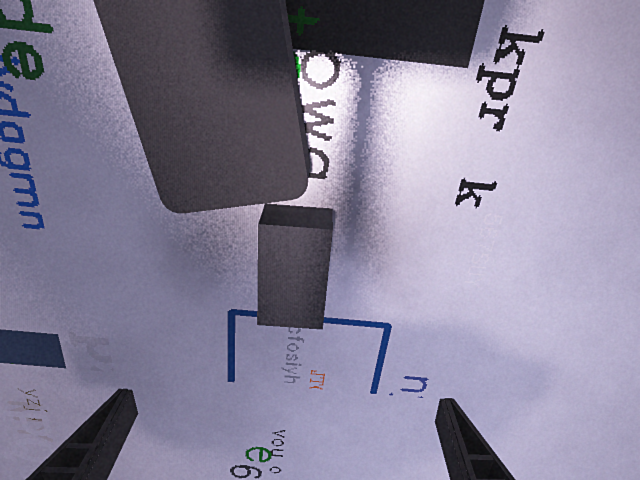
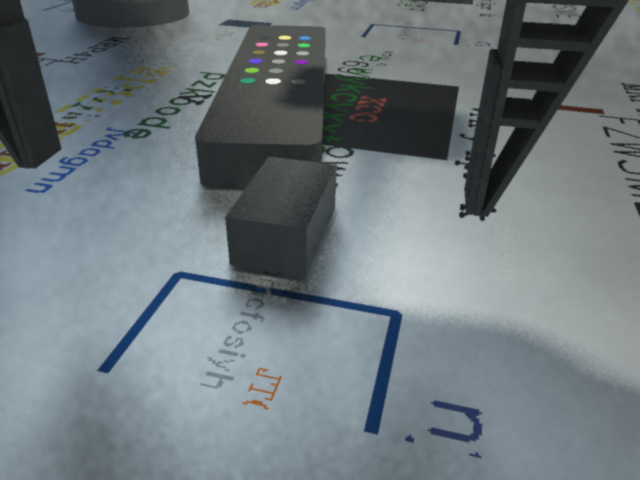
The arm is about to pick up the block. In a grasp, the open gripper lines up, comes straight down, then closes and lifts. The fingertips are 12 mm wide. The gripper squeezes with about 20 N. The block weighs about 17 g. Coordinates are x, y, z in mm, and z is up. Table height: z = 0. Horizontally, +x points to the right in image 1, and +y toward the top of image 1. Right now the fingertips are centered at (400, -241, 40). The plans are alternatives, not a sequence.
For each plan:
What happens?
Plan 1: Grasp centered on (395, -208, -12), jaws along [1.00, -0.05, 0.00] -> A finger hits the table on the way in.
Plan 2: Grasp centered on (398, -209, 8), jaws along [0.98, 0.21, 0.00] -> It's held firmly, and lifts cleanly.
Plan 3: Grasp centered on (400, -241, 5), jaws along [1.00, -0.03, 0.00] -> The fingers miss it, and close on air.
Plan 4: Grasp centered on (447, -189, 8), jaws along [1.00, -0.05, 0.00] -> A finger hits the block on the way in.
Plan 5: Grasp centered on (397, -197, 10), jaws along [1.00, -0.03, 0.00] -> It's held firmly, and lifts cleanly.
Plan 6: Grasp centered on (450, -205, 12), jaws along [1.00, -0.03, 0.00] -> A finger hits the block on the way in.
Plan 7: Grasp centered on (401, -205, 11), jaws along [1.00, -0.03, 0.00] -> It's held firmly, and lifts cleanly.
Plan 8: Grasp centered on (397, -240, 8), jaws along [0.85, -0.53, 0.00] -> The fingers miss it, and close on air.
